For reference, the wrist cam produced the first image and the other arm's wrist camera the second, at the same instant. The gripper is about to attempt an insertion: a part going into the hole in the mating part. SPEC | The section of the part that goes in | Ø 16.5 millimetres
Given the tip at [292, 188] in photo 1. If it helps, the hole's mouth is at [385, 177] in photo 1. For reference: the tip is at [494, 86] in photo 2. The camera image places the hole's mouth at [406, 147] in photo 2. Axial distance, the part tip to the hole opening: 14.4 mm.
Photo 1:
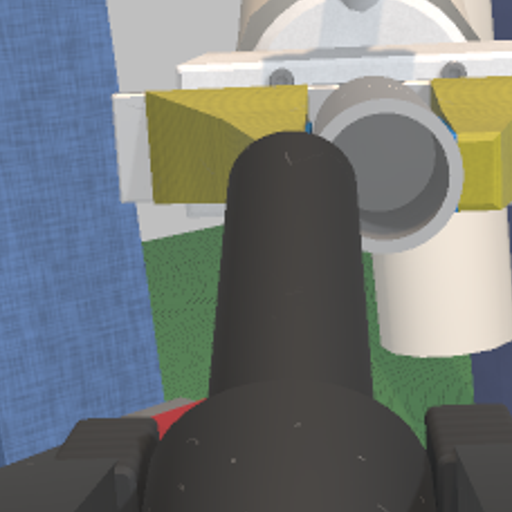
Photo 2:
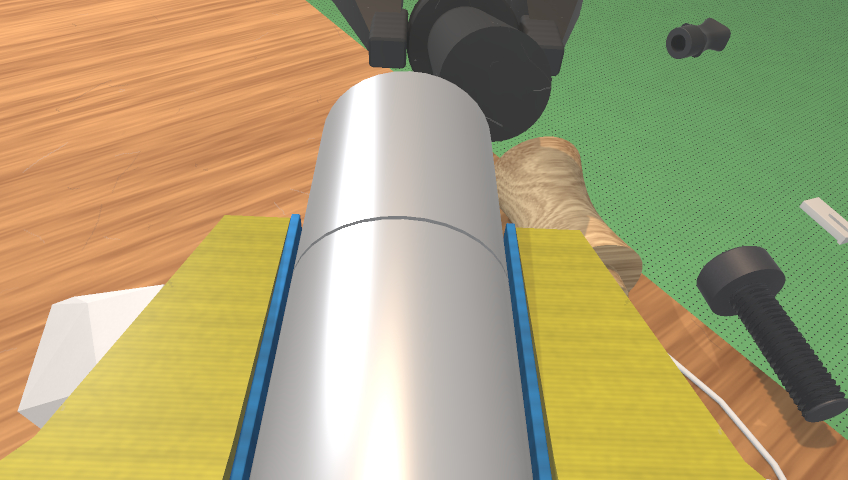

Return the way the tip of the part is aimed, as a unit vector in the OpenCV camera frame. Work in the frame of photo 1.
[-0.02, -0.59, 0.80]

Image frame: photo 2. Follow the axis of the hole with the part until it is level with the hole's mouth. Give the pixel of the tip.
[503, 144]

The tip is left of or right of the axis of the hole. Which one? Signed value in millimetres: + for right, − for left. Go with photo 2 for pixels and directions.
12.5

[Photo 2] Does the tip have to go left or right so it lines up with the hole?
Left

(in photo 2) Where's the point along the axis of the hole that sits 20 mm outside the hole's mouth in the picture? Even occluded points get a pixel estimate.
[409, 69]

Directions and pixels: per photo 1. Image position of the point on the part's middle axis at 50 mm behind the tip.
[290, 450]

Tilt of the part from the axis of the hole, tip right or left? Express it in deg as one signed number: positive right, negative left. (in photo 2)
3

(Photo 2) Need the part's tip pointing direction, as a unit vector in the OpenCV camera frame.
[0.01, 0.40, -0.92]

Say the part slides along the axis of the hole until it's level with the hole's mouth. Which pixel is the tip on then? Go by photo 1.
[295, 173]

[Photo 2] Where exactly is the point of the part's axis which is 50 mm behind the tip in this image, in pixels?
[465, 47]

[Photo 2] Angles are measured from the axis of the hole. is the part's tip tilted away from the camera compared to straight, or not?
no

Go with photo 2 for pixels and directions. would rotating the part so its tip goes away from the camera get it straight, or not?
yes

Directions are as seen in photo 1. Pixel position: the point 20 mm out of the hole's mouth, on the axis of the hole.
[392, 200]

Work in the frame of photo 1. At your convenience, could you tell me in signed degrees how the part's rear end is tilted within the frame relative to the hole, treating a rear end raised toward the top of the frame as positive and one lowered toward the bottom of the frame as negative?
-21°
